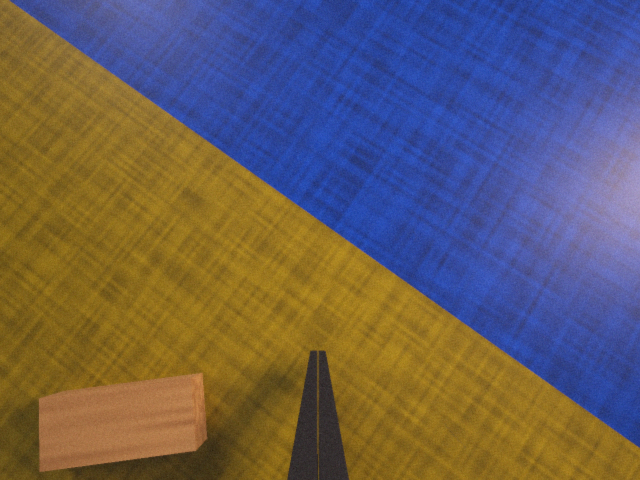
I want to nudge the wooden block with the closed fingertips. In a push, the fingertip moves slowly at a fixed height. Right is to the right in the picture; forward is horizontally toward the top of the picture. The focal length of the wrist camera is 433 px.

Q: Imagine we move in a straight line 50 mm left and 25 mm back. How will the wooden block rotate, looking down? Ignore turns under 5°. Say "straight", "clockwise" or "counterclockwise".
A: clockwise

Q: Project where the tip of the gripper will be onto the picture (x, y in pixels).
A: (169, 433)

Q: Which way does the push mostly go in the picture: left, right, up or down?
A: left

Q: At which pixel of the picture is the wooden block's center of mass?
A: (126, 419)

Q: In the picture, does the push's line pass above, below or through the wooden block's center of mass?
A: Below it

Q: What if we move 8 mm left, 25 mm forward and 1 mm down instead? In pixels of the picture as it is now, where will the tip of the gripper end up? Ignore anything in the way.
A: (295, 287)

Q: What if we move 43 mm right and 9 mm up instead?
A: (448, 360)

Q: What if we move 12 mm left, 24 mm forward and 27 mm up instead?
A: (277, 282)
